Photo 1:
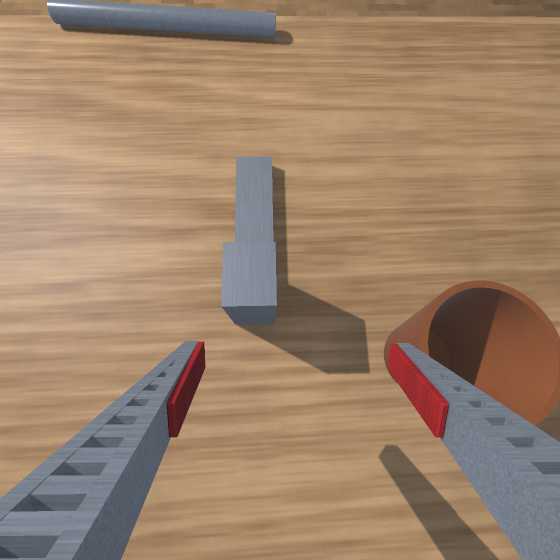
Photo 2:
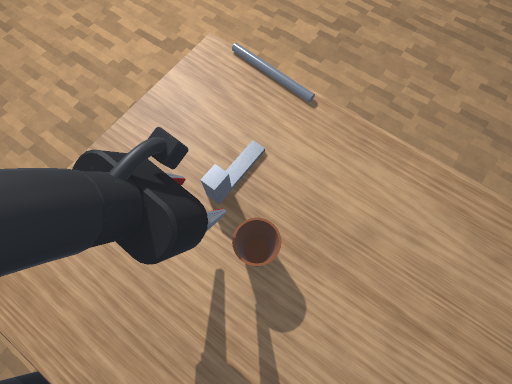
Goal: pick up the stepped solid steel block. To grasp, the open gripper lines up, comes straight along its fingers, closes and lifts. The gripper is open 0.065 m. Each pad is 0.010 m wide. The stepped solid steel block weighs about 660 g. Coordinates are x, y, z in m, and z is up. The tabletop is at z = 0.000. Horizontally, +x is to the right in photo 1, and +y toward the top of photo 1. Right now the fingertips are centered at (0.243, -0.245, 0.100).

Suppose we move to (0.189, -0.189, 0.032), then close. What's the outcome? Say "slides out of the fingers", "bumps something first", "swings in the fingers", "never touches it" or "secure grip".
bumps something first

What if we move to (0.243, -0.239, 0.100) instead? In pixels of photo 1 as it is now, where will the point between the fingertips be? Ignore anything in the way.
(297, 336)

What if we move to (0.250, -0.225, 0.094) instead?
(312, 302)

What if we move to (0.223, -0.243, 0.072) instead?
(246, 353)

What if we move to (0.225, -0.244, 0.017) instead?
(256, 359)
